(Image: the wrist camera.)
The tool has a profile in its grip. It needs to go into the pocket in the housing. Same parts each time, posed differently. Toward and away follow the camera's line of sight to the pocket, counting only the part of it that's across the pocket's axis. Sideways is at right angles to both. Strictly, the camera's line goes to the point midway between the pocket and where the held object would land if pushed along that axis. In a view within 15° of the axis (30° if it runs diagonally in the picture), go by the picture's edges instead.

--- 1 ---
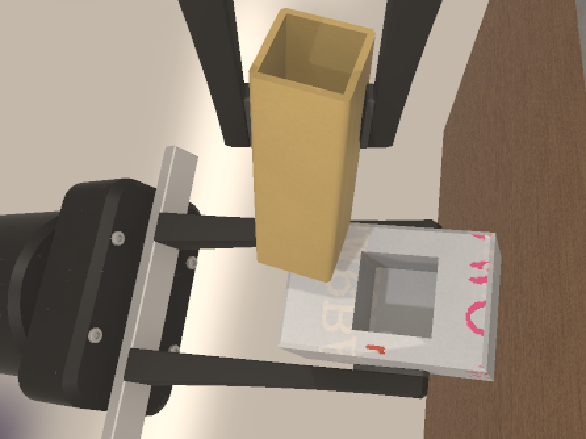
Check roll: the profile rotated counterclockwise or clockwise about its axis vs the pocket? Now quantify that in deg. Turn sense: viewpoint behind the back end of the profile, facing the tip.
Clockwise, 7°

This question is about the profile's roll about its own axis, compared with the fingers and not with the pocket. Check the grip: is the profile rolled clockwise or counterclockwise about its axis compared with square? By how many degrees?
Clockwise, 18°
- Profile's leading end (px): (304, 240)
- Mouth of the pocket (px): (395, 293)

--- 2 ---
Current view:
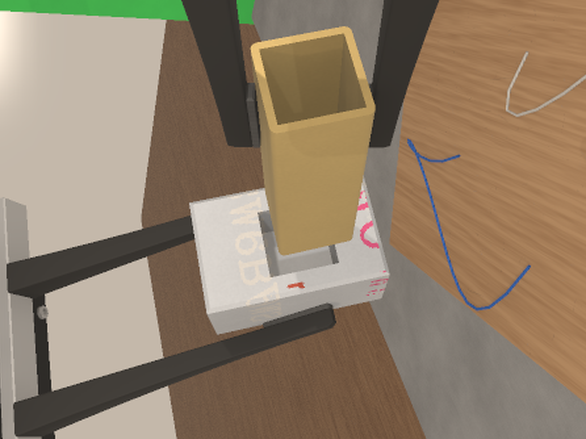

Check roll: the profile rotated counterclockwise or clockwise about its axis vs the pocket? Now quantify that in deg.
Counterclockwise, 1°

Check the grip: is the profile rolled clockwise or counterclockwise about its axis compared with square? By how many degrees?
Counterclockwise, 13°
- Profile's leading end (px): (308, 213)
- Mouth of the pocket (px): (297, 237)

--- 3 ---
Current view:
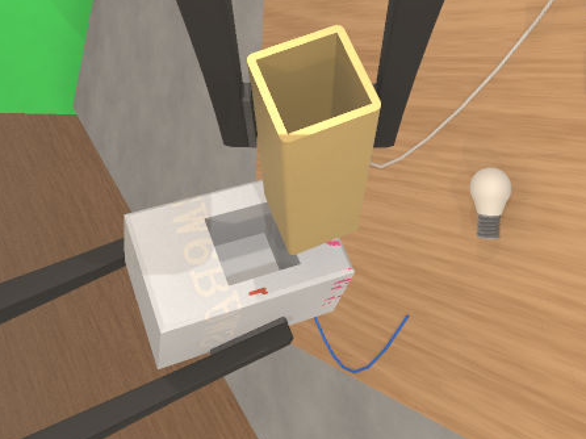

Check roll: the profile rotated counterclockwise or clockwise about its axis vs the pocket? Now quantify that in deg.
Counterclockwise, 1°

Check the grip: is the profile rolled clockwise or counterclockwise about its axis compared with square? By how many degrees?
Counterclockwise, 22°
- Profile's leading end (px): (311, 209)
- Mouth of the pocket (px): (252, 241)

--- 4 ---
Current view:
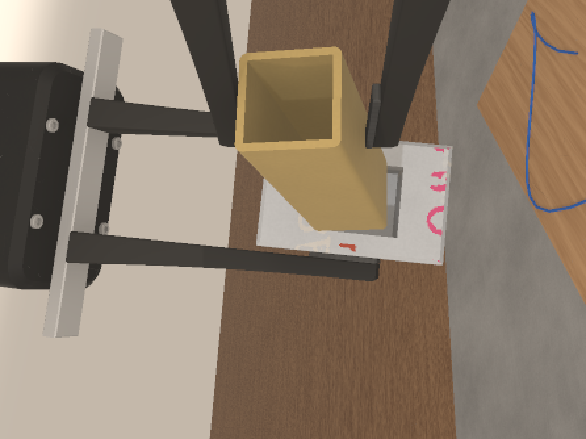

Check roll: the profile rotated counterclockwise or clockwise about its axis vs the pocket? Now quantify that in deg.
Counterclockwise, 6°

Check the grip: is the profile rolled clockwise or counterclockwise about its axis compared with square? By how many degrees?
Clockwise, 1°
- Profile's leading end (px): (350, 193)
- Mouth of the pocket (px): (365, 198)

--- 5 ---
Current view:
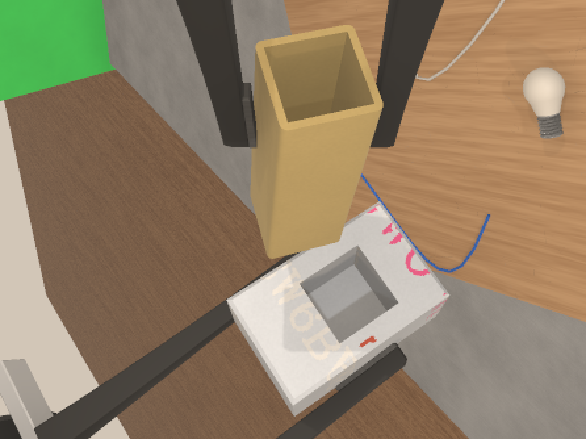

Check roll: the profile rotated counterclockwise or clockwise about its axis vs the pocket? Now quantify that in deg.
Clockwise, 17°

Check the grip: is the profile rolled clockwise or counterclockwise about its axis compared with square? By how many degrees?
Counterclockwise, 17°
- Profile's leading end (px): (294, 215)
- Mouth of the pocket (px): (348, 293)

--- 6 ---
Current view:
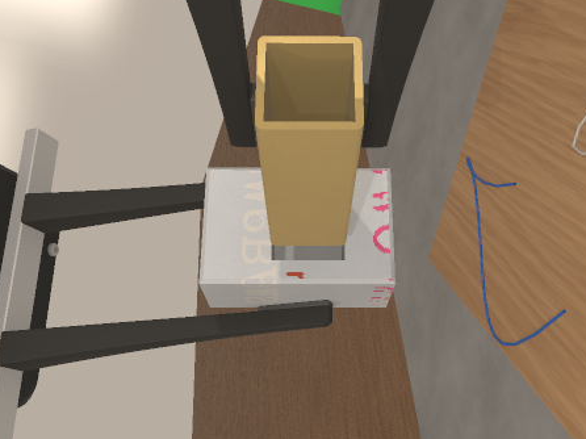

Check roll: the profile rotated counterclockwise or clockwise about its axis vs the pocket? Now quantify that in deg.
0°

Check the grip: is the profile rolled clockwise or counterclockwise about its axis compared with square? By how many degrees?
0°
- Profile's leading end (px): (308, 209)
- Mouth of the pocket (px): (308, 225)

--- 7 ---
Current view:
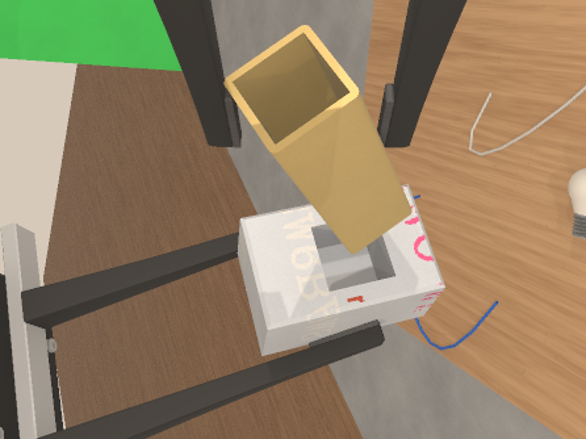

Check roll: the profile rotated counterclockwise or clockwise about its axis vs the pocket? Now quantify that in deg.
Counterclockwise, 17°

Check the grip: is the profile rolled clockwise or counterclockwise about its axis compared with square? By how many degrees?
Counterclockwise, 32°
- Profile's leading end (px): (362, 205)
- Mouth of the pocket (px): (353, 251)
